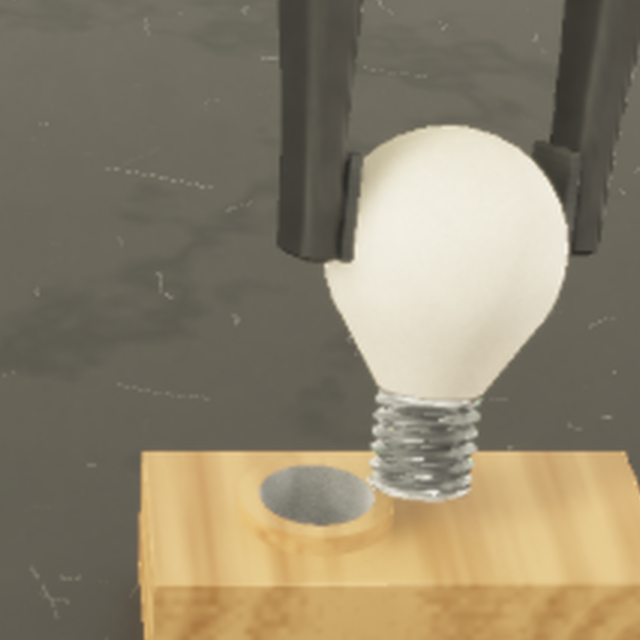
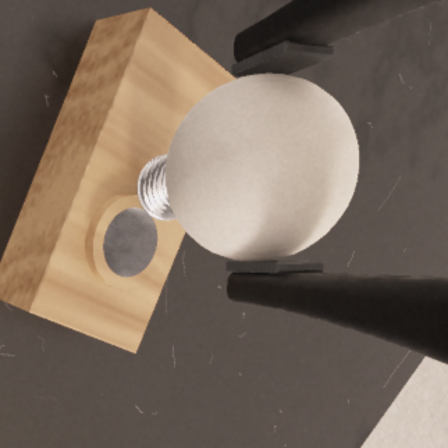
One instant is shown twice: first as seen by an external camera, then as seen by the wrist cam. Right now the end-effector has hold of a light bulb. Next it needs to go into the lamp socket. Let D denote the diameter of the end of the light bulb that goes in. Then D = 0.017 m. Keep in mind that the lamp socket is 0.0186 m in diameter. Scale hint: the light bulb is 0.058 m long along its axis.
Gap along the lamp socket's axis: 2 mm
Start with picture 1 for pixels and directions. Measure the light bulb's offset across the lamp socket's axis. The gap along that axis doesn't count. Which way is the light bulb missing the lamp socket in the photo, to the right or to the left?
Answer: It's missing it to the right.
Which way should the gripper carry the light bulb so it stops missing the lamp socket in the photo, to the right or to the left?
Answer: It should carry it to the left.
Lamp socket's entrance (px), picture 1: (316, 494)
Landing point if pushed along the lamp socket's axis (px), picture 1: (417, 499)
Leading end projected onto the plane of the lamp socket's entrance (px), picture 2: (158, 187)
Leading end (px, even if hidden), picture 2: (163, 188)
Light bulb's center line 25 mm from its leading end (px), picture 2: (218, 177)
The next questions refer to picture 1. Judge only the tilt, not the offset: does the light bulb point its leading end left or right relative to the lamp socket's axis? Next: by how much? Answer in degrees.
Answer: 1 degree left
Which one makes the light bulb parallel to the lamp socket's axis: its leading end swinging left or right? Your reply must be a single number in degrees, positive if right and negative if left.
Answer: +1
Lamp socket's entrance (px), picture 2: (131, 242)
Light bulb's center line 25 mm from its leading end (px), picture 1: (435, 336)
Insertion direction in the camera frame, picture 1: [-0.05, 0.81, 0.58]
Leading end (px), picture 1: (418, 488)
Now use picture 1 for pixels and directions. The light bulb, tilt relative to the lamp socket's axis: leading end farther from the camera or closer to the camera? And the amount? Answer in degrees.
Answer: 16 degrees closer
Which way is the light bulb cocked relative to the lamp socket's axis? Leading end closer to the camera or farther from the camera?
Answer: Closer
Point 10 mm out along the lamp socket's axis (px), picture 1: (320, 441)
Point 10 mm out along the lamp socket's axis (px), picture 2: (156, 248)
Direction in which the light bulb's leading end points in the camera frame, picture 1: [-0.08, 0.94, 0.34]
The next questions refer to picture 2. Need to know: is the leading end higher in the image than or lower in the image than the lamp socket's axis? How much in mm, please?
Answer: 15 mm higher
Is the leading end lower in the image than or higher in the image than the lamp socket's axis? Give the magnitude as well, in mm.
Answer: 15 mm higher
